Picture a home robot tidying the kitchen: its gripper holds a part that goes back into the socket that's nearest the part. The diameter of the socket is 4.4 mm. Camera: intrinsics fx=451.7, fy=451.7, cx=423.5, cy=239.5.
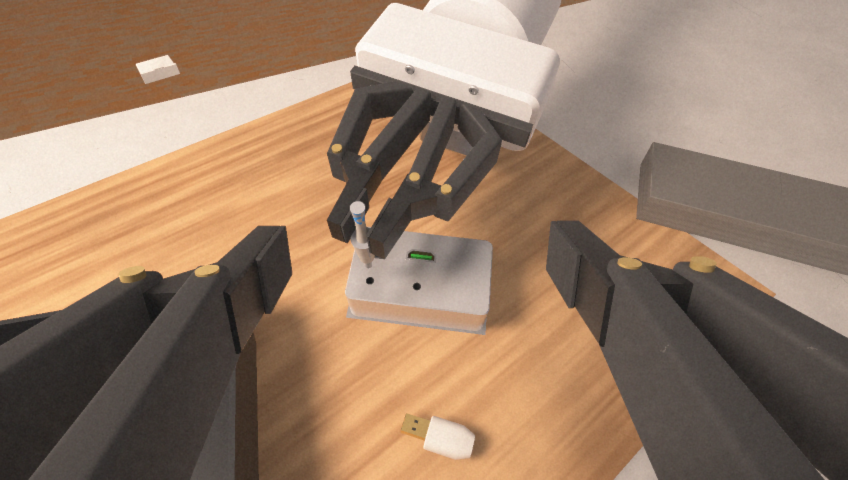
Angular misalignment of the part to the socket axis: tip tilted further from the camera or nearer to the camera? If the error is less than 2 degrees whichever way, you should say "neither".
neither
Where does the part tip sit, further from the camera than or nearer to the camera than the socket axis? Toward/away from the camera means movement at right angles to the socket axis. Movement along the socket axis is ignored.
Further
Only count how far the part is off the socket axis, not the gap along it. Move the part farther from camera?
No
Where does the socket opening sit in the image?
(370, 280)
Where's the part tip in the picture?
(368, 264)
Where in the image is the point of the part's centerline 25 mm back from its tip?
(363, 239)
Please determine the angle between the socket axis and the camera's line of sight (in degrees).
25
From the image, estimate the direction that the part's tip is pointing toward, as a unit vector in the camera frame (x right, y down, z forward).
[-0.02, 0.50, 0.87]
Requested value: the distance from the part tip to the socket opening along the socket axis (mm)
14.4
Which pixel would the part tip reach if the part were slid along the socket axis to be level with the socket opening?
(371, 277)
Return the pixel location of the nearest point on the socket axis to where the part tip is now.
(367, 268)
